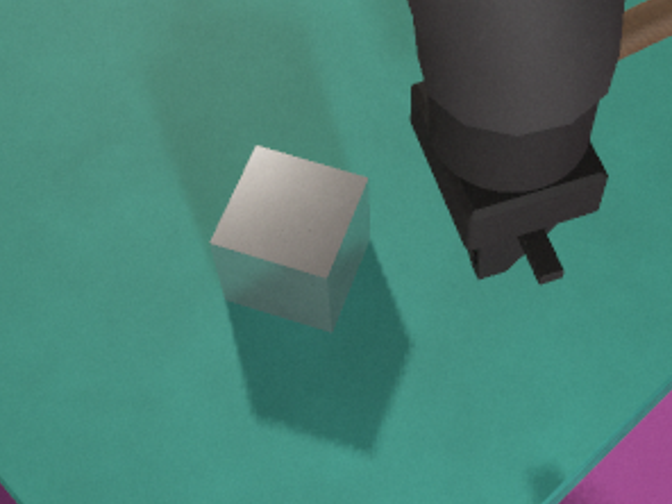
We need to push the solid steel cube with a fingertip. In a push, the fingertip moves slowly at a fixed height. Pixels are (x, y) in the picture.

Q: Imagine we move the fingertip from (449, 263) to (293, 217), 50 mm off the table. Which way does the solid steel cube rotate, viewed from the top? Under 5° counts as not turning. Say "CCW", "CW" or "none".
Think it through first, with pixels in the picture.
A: In the picture, it goes mostly left.
The center of mass is at (294, 240). Projected to the push's height, it's at (291, 217).
The push's line passes through the center of mass.
Pushing left, through the center of mass, slides it with almost no turn.
Answer: none
